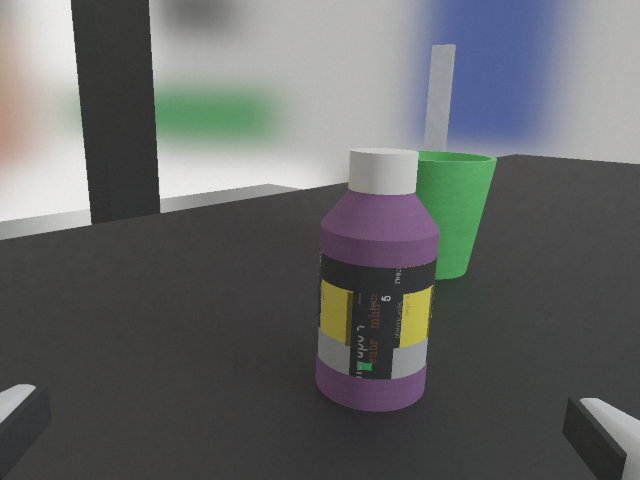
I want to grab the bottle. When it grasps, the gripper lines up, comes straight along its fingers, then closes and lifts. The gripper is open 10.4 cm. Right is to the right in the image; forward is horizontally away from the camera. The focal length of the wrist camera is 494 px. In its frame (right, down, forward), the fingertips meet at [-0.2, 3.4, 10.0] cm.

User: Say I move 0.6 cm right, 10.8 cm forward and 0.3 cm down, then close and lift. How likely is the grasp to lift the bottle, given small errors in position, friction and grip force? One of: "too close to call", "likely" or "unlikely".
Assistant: too close to call

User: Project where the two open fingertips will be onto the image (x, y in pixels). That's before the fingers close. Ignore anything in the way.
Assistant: [202, 257] and [452, 263]

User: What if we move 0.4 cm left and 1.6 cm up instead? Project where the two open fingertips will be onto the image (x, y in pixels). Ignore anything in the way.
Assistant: [22, 330] and [558, 343]

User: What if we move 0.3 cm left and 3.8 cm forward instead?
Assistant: [113, 322] and [490, 331]
